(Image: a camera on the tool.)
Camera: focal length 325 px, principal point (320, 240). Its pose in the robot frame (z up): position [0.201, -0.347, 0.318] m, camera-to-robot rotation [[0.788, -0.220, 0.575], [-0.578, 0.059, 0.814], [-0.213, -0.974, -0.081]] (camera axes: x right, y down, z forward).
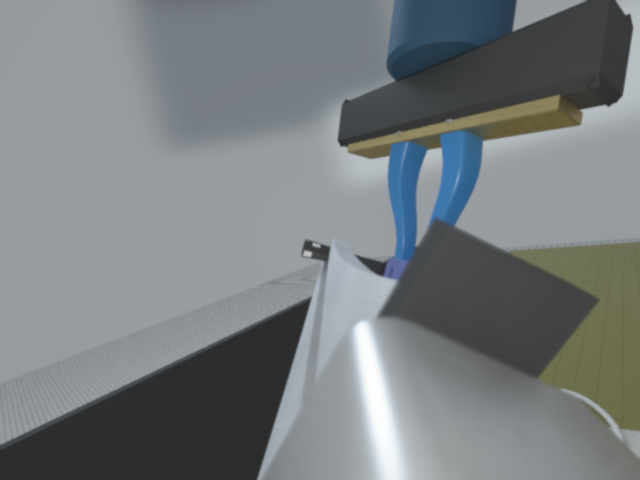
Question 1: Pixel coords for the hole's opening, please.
(390, 273)
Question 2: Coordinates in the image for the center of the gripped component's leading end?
(380, 267)
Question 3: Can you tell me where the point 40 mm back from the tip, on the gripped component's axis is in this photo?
(310, 249)
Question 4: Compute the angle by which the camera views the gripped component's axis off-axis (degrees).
60.7 deg
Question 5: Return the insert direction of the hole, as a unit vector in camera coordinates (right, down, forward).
[0.80, 0.24, 0.55]
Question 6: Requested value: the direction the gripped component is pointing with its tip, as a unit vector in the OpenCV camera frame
[0.92, 0.24, 0.31]
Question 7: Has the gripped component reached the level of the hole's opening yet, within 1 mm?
no
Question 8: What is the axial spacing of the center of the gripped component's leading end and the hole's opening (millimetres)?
11 mm
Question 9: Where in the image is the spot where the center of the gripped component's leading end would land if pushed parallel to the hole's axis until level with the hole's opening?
(394, 271)
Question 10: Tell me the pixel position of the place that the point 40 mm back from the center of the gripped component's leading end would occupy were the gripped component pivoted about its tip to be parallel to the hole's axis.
(320, 250)
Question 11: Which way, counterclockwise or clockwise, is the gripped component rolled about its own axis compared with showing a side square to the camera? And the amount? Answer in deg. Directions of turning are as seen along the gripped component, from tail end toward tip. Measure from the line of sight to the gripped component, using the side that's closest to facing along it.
Can't tell exactly from this view: probably between 8.0 deg clockwise and 22.0 deg counterclockwise. I'd look again from closer, or from another side.
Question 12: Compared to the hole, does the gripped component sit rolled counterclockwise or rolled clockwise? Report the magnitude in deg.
Hard to tell from this view: somewhere between 6.0 deg clockwise and 24.0 deg counterclockwise. A closer look or another angle would help.
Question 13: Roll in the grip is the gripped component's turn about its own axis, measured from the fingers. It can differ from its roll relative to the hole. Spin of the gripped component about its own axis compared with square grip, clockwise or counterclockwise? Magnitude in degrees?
Can't tell exactly from this view: somewhere between 18.0 deg counterclockwise and 47.0 deg counterclockwise. I'd look again from closer, or from another side.
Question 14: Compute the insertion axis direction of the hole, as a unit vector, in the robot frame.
[0.89, 0.00, -0.45]
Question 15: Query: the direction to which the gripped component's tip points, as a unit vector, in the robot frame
[0.85, -0.27, -0.46]
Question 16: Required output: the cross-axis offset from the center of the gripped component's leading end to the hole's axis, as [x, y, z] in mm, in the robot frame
[-0.7, 2.3, -1.4]
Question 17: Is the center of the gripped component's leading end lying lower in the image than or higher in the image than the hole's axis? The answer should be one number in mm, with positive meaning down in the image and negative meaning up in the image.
-2
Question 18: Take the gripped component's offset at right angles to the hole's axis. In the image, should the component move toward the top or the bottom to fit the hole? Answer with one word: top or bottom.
bottom
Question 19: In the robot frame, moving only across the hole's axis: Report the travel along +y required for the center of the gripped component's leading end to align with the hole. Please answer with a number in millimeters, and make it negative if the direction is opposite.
2
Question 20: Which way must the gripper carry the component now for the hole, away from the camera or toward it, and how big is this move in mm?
Away from the camera, 2 mm.
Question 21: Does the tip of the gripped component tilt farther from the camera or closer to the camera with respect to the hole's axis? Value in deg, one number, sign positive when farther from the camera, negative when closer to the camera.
-15.6
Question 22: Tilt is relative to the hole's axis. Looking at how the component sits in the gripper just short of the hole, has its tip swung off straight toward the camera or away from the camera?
Its tip has swung 15.6° toward the camera.
